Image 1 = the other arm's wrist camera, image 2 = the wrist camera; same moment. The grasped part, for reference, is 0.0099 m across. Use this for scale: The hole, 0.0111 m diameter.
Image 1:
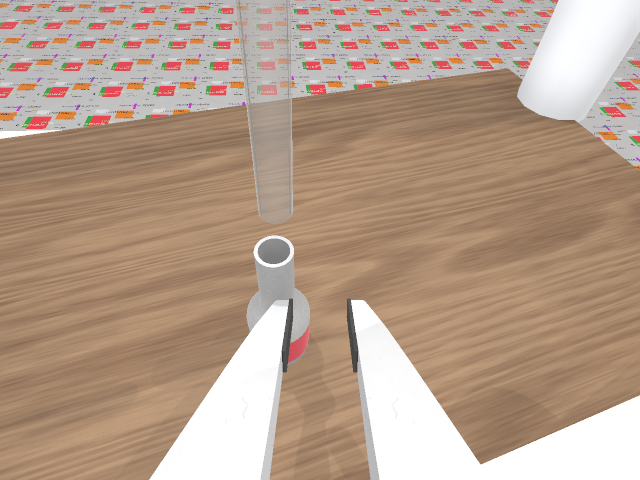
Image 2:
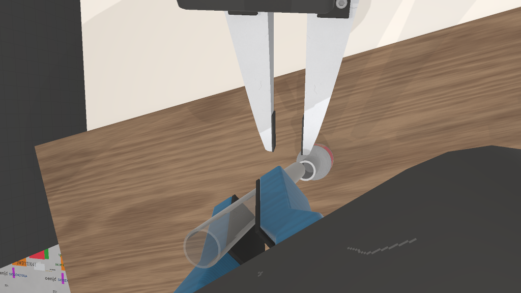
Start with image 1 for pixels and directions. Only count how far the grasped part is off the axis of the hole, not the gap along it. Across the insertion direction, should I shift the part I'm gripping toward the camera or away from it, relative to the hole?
I should shift it away from the camera.

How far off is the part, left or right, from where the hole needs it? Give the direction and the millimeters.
1.4 mm right
